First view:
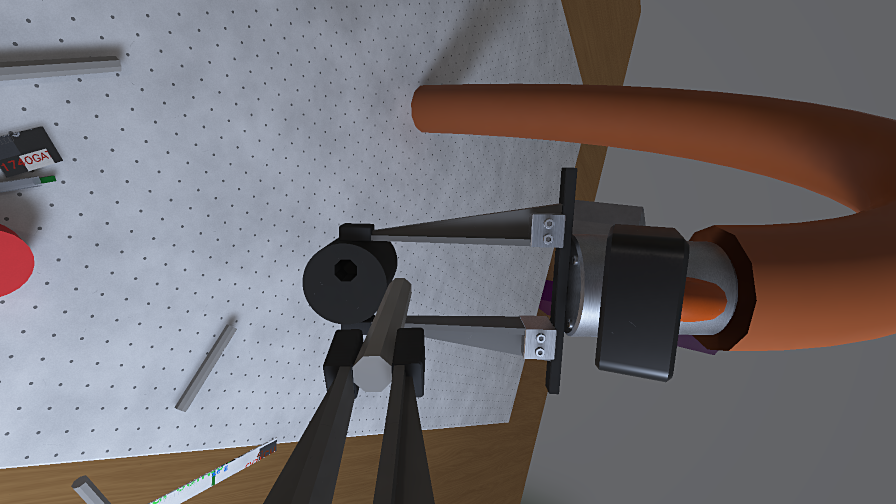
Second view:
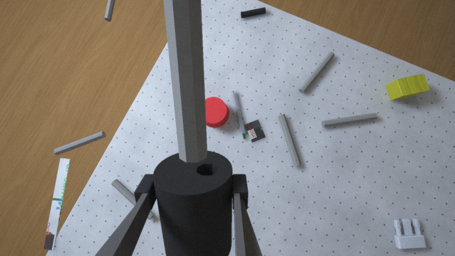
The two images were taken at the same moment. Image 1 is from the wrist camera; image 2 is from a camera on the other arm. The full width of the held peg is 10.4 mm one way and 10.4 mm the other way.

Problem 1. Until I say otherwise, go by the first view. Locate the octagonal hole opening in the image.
[345, 270]
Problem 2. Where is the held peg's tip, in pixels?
[400, 288]
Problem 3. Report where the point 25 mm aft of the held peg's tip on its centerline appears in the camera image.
[394, 305]
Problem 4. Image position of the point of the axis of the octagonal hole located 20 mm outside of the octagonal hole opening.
[336, 280]
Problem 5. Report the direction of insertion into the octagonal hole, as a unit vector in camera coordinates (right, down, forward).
[-0.02, -0.19, 0.98]
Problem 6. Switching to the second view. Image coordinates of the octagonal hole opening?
[207, 169]
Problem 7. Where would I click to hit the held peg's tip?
[193, 155]
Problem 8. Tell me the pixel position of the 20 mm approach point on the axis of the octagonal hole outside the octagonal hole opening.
[205, 137]
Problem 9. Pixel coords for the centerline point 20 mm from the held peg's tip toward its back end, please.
[190, 105]
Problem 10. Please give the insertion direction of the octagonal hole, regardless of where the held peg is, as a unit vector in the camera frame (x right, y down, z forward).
[0.00, 0.92, 0.40]
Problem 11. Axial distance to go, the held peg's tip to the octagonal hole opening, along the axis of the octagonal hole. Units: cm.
2.73 cm
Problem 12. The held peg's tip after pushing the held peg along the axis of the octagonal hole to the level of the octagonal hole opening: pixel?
[197, 209]
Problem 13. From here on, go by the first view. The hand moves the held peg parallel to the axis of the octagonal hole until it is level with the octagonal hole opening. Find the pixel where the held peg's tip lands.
[405, 274]
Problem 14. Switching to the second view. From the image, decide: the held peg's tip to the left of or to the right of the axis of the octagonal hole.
Left
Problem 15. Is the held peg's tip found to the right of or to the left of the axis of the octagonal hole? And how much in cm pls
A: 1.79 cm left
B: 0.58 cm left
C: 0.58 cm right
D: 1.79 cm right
B
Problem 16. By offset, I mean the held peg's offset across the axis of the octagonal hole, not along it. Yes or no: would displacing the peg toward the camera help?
No
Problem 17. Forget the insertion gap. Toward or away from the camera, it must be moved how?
Away from the camera
